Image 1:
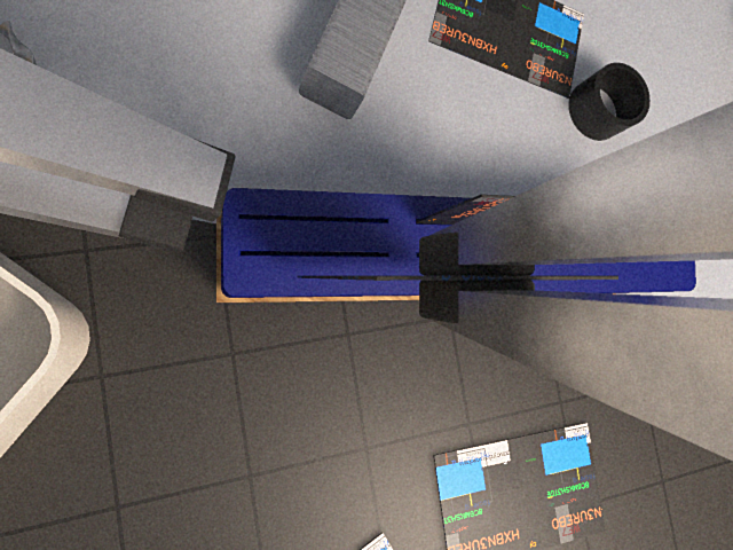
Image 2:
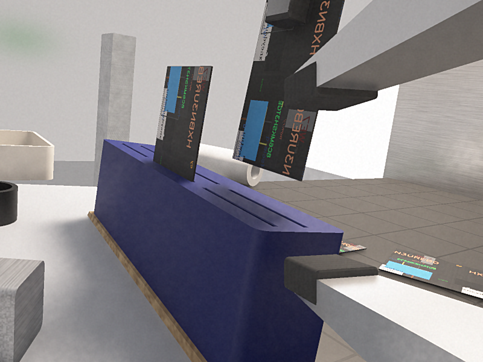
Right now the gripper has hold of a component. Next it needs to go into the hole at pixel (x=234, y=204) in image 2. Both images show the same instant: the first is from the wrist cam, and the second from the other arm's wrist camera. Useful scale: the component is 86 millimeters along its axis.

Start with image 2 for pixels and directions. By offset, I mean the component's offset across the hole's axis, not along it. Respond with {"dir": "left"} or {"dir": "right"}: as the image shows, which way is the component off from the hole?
{"dir": "right"}

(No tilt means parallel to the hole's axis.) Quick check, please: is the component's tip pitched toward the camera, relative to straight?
Yes

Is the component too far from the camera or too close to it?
Too far from the camera, by 26.7 mm.

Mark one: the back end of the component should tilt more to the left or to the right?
left

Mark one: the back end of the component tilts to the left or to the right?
right
